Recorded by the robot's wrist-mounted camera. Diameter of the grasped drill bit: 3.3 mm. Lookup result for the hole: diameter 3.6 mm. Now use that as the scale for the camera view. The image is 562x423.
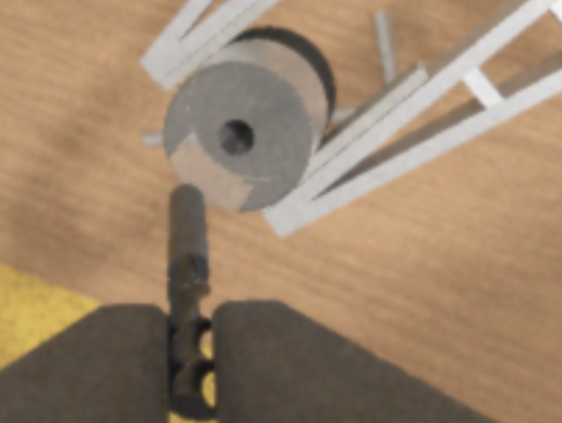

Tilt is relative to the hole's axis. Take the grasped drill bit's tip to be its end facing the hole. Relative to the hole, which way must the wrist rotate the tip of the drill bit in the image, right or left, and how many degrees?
Right, 11 degrees
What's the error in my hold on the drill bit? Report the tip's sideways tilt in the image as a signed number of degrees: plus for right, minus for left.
-11°
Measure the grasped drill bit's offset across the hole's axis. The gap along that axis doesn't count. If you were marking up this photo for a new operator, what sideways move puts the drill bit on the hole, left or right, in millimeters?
Right, 2.7 mm
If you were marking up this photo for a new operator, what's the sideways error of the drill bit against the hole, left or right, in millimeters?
Left, 2.7 mm
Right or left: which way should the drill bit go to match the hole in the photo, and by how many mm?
Right, 2.7 mm
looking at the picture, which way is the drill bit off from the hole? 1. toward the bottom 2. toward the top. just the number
1
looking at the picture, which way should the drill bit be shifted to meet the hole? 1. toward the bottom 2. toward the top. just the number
2
